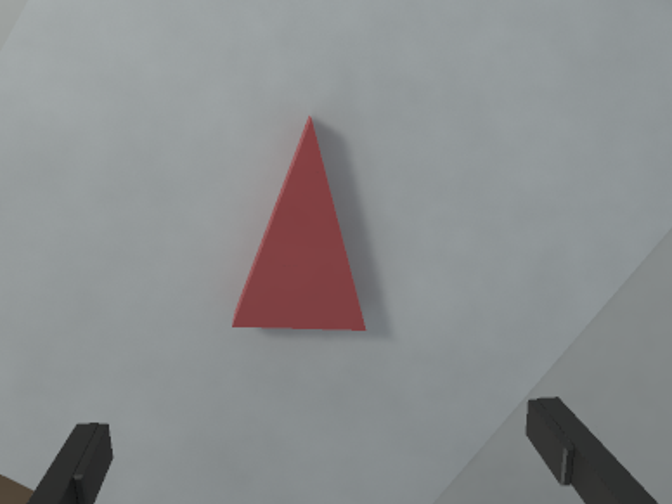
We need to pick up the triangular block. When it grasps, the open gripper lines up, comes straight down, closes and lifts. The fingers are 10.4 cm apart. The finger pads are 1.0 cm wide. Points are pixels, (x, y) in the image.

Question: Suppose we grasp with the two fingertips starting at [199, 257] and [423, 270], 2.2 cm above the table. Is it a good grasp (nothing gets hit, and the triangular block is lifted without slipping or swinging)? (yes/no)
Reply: no
